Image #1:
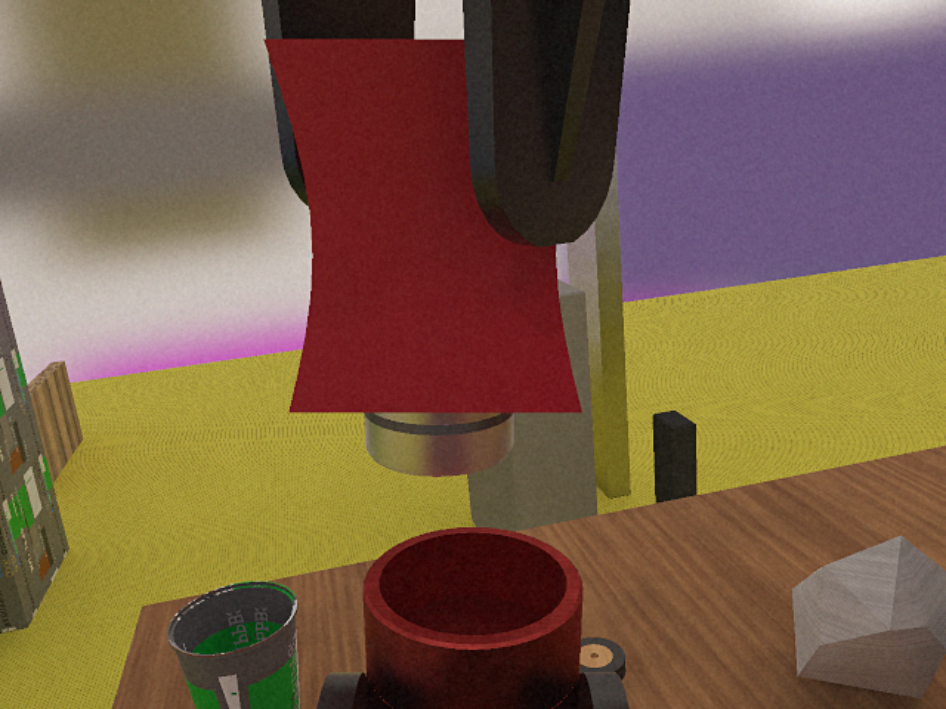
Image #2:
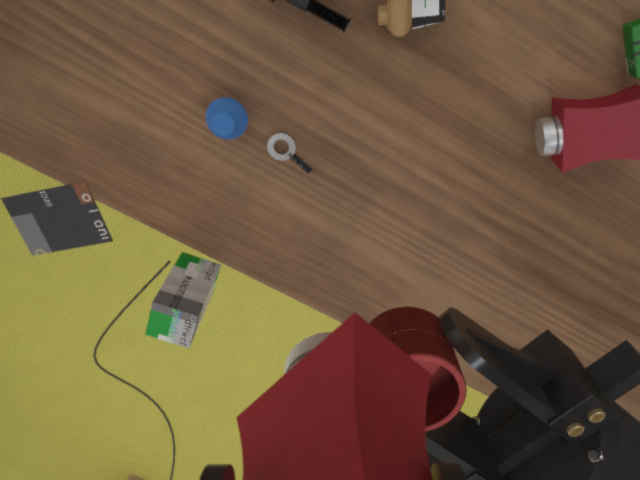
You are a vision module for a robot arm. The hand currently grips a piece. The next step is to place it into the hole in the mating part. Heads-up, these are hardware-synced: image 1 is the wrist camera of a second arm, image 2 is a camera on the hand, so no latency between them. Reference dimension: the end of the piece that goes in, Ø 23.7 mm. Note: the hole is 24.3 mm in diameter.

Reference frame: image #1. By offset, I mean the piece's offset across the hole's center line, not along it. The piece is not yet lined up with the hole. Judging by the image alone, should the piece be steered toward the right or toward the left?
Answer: Toward the right
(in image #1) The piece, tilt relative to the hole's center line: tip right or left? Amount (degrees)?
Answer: 0°
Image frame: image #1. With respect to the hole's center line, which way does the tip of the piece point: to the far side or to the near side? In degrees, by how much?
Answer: 0°
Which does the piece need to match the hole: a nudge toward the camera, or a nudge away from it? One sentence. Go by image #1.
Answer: It needs a nudge toward the camera.
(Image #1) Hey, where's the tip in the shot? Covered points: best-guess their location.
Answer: [439, 447]
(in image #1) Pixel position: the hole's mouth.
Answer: [472, 578]
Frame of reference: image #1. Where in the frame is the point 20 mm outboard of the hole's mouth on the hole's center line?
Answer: [472, 434]
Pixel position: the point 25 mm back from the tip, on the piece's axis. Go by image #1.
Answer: [437, 294]
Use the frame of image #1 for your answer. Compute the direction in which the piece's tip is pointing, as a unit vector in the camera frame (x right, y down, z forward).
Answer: [0.00, 0.96, 0.28]
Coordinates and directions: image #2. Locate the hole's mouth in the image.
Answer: [415, 395]
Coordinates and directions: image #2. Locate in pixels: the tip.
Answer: [331, 368]
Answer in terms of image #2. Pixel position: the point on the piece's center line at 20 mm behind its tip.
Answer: [331, 425]
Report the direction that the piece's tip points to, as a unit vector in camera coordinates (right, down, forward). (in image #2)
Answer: [0.01, -0.43, 0.90]
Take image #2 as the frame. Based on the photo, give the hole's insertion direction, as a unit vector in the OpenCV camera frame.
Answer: [0.01, -0.43, 0.90]
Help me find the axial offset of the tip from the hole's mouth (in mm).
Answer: 6.8
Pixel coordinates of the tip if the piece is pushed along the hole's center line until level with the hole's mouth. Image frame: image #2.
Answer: [330, 351]
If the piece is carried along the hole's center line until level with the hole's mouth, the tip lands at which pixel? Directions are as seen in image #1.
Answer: [440, 486]
